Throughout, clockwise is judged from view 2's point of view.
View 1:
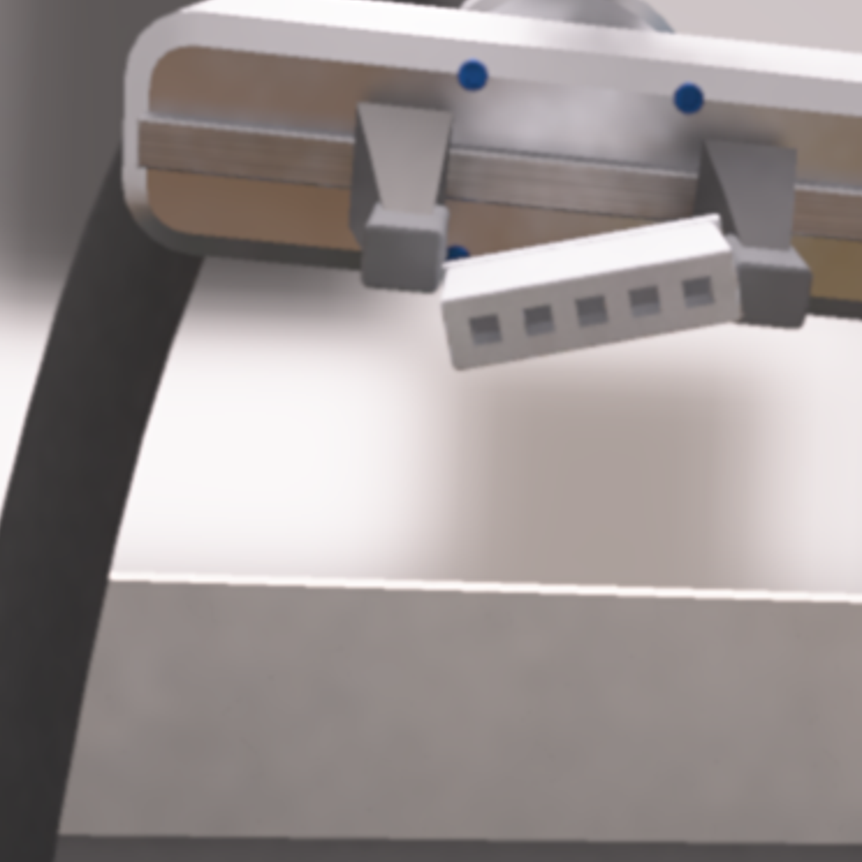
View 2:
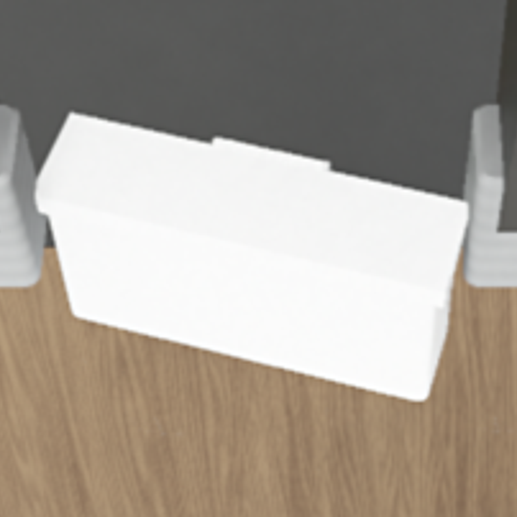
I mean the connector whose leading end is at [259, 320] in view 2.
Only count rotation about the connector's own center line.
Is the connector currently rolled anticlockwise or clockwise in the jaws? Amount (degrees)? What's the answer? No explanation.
16 deg clockwise
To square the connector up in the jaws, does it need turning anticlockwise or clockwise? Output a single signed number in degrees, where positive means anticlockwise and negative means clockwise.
16
